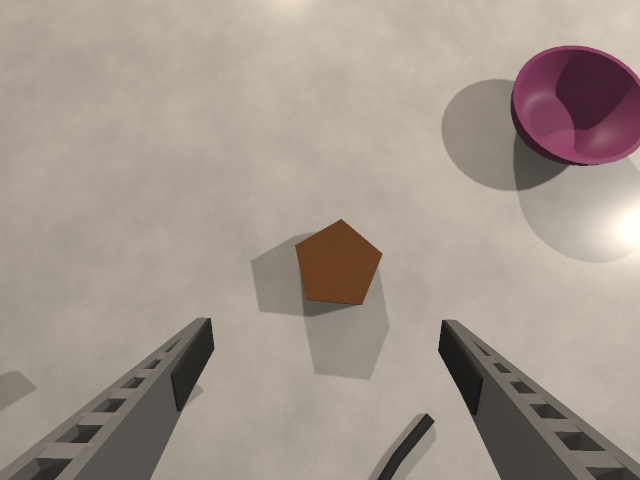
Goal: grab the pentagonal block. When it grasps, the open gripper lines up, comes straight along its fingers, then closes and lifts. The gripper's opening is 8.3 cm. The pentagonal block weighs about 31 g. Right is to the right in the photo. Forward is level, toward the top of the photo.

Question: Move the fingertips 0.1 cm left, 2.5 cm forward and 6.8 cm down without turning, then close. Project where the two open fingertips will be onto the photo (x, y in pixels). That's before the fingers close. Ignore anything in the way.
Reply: [254, 280] and [393, 280]

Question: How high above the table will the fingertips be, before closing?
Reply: 1.1 cm

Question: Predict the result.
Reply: It's held firmly, and lifts cleanly.

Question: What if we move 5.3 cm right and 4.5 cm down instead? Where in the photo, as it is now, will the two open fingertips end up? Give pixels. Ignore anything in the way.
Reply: [347, 326] and [512, 327]

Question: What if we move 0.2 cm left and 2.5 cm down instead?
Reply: [228, 328] and [414, 330]

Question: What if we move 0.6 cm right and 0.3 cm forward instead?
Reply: [230, 324] and [455, 326]

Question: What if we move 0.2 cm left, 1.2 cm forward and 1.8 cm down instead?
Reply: [225, 301] and [417, 302]

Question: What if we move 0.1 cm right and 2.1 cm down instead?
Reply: [231, 329] and [423, 331]

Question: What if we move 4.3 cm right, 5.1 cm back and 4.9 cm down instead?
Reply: [329, 434] and [501, 437]

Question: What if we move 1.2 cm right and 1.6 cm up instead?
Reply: [232, 337] and [496, 340]

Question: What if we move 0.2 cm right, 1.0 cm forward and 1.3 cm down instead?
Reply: [229, 305] and [430, 307]
